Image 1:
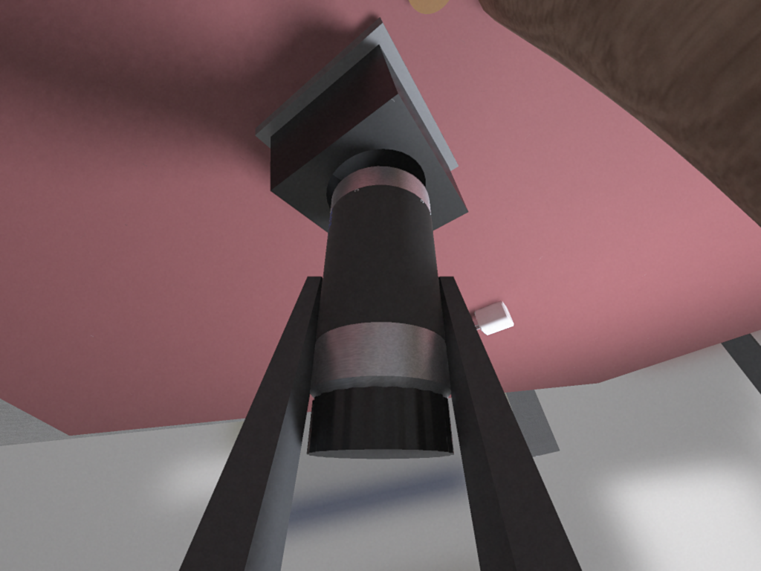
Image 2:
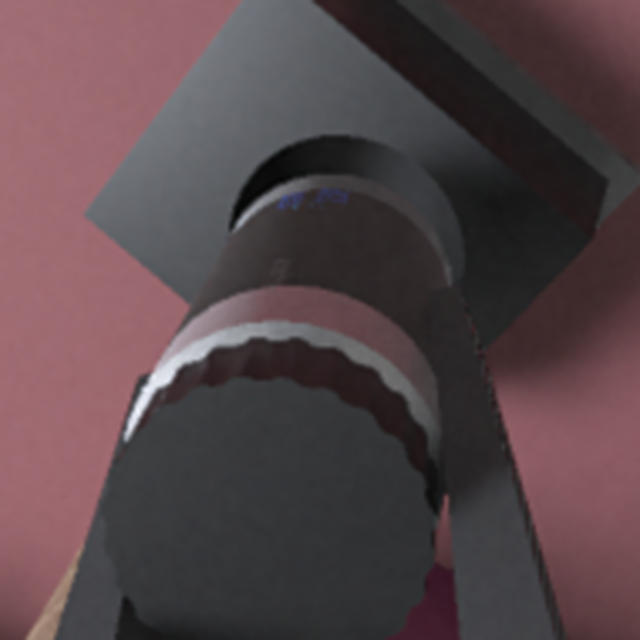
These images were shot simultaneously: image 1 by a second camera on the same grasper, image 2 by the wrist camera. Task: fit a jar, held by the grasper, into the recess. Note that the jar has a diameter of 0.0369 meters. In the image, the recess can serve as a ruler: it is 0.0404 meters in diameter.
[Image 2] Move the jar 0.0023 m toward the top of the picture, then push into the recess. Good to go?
Not yet. Swing the jar's rear end 10° to the left and 3° toward the bottom of the picture, pivoting on its leading end. Then make that move, and slide it straight in.
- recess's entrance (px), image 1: (376, 193)
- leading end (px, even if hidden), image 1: (380, 203)
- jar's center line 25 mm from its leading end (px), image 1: (380, 255)
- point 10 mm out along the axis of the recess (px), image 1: (381, 211)
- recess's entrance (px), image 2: (343, 253)
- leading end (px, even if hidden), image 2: (335, 283)
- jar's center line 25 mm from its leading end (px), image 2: (321, 336)
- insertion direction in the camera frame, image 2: [0.27, -0.32, 0.91]
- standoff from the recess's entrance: 0.0081 m
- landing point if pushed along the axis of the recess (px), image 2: (348, 266)
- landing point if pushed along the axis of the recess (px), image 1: (376, 189)
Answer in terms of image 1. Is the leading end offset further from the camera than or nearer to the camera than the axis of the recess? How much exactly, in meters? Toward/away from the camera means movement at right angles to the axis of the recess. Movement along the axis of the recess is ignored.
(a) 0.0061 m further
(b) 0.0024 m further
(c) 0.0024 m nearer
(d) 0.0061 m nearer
c
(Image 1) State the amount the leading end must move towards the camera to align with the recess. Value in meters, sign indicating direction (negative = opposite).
-0.0024
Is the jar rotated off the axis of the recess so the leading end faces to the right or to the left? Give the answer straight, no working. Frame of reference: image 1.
right
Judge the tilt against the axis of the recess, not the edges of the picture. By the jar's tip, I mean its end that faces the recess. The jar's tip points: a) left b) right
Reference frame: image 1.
b
